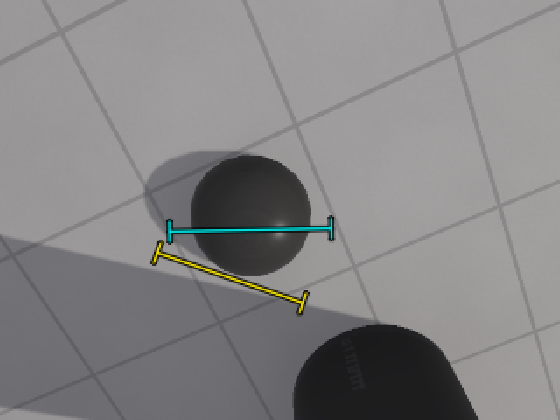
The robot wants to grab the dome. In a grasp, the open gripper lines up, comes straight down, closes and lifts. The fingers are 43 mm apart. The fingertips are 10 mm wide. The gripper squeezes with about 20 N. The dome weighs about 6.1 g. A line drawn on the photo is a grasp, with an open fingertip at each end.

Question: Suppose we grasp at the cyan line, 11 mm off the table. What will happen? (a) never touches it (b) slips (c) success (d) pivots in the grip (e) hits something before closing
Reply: b
